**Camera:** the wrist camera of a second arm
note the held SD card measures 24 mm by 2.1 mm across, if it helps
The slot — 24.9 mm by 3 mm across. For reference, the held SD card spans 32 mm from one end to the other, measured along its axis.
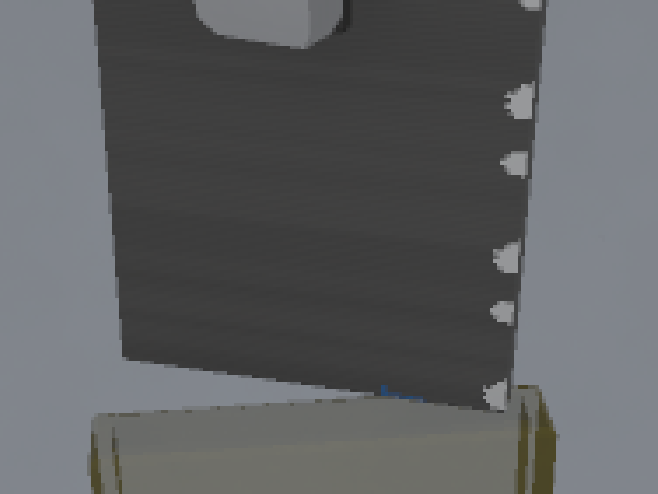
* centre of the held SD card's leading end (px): [312, 379]
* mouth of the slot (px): [319, 420]
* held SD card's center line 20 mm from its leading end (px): [313, 44]
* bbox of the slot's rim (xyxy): [112, 394, 530, 448]
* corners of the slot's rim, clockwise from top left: [113, 422], [521, 394], [530, 419], [112, 448]
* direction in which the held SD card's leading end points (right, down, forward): [0.01, 0.79, 0.61]
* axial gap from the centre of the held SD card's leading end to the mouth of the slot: 0.0013 m
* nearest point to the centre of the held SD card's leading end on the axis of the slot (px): [319, 402]
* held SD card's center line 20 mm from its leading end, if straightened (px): [300, 46]
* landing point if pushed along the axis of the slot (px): [313, 397]
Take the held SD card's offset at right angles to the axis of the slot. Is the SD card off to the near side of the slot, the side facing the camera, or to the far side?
far
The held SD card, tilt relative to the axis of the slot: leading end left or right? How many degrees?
left, 2°
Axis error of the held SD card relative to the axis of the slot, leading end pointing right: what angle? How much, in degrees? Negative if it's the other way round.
-2
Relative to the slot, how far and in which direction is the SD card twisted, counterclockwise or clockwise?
It's twisted 20° clockwise.
